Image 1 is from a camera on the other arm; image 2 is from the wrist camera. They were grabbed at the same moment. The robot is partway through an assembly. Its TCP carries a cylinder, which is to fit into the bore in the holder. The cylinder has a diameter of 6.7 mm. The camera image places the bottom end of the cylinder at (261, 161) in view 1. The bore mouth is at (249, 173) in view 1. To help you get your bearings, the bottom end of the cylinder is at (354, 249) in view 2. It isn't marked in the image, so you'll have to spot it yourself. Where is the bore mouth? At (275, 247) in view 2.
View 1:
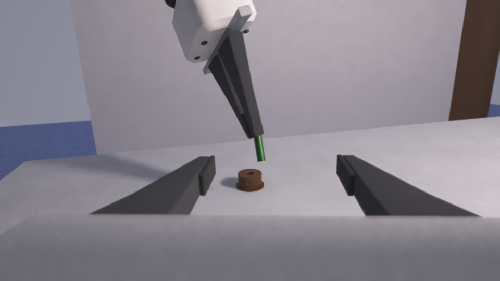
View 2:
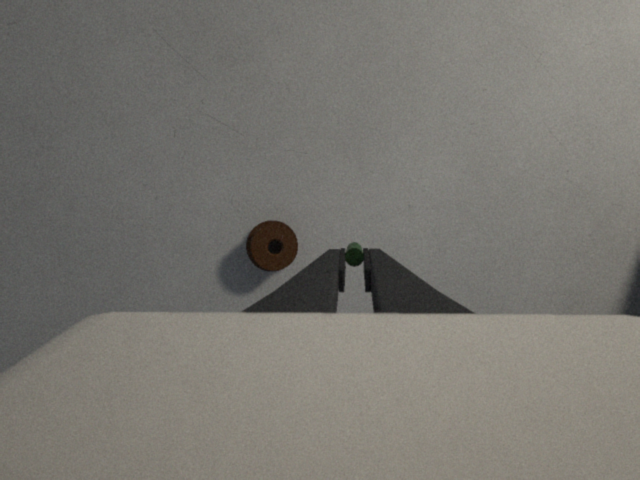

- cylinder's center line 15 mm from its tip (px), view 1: (258, 143)
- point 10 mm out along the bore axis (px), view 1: (249, 162)
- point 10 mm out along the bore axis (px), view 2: (277, 248)
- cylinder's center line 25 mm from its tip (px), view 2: (354, 256)
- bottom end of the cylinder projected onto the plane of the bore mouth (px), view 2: (338, 246)
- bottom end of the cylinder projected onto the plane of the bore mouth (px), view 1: (262, 186)
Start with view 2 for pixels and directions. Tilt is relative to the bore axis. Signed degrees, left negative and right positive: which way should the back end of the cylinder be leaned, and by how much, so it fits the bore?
+19.8°
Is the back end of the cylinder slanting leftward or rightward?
It slants leftward.
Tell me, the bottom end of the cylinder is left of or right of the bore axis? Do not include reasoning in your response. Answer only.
right
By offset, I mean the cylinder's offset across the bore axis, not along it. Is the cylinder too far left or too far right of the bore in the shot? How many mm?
Right, 31.8 mm
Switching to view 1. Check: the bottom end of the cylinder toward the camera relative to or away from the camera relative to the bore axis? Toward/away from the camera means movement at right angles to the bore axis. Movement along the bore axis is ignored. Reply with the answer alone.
toward
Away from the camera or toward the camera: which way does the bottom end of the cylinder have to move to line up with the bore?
away
